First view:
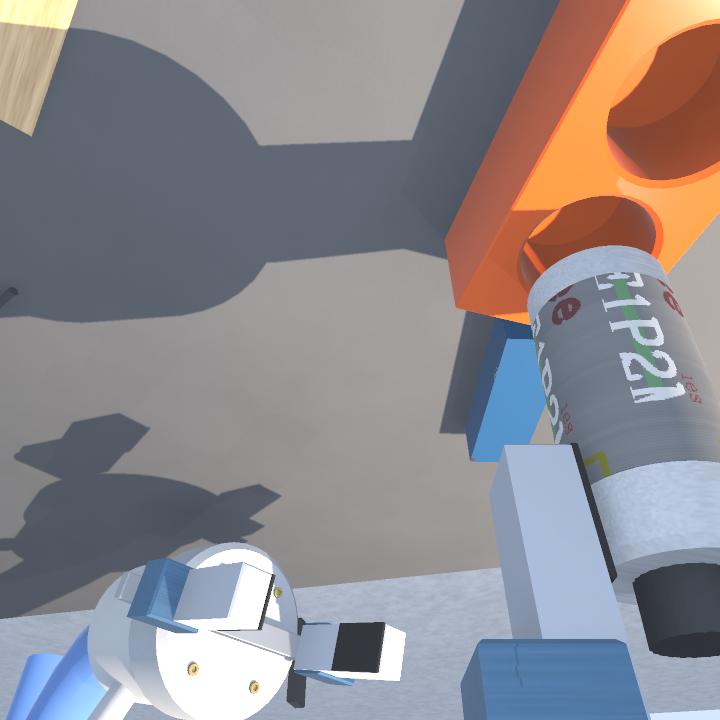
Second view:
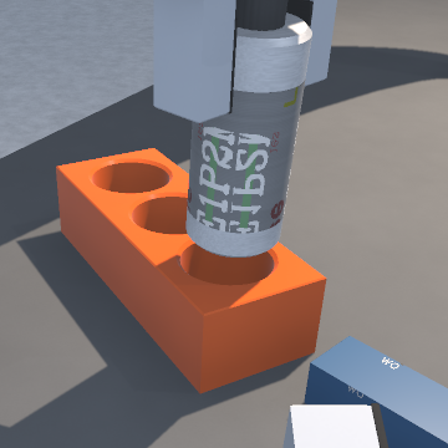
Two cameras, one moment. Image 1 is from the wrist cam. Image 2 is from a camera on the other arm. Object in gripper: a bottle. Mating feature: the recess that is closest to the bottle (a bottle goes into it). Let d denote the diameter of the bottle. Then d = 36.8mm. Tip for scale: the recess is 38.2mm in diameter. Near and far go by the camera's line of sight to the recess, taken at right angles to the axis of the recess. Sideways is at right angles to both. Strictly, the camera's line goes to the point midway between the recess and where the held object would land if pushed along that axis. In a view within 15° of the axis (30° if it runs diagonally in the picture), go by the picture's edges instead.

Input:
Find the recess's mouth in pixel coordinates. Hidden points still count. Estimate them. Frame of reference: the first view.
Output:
[588, 256]
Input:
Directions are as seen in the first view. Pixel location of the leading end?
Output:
[593, 291]
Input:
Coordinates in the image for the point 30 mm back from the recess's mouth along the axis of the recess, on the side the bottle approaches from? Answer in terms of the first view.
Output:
[618, 327]
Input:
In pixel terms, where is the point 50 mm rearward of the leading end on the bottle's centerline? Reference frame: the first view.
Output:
[640, 444]
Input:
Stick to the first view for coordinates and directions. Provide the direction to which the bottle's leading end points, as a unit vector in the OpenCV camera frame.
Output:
[0.03, -0.77, 0.63]
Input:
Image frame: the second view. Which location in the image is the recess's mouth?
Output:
[227, 257]
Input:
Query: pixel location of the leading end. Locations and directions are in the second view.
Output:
[232, 233]
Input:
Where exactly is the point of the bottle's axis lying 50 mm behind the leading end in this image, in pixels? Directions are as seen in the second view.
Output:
[246, 112]
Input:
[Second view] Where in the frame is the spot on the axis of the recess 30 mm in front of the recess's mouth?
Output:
[231, 189]
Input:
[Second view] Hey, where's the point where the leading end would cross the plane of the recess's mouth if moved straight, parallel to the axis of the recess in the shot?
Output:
[230, 261]
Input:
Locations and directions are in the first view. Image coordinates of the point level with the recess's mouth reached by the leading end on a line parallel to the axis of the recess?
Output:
[581, 264]
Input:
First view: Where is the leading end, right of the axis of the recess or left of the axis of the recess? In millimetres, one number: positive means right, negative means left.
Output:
-2.5
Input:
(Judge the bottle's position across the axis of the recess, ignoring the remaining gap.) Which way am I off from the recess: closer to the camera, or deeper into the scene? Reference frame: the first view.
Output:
Deeper into the scene.
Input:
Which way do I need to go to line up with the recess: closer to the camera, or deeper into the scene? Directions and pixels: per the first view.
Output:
Closer to the camera.
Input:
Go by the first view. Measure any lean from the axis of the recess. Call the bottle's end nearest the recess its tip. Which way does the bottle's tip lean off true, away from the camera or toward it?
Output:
Toward
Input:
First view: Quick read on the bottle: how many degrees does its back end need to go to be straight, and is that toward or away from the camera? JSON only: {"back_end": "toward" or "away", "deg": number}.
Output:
{"back_end": "toward", "deg": 2}
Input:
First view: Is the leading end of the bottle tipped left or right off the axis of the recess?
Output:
right
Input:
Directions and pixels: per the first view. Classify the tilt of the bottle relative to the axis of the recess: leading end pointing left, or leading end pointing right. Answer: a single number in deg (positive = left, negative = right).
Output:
-3
